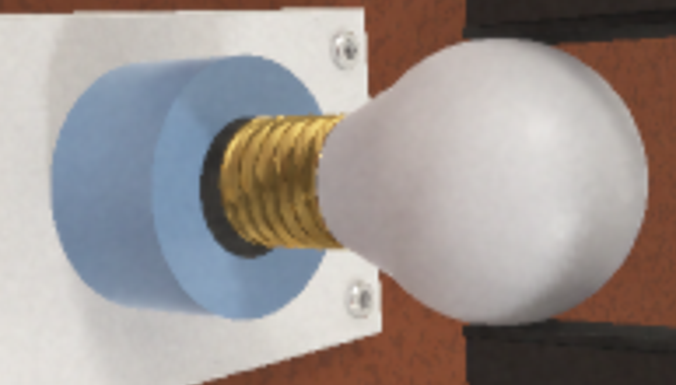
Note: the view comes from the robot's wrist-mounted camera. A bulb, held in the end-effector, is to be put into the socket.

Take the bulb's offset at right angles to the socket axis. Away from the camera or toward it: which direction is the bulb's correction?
Toward the camera.
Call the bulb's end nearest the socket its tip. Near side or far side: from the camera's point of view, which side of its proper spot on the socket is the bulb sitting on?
Far side
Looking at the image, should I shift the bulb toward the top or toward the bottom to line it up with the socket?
Shift it toward the bottom of the image.
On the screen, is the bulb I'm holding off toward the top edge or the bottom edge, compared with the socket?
top
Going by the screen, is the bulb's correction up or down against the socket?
The correction is down on the screen.
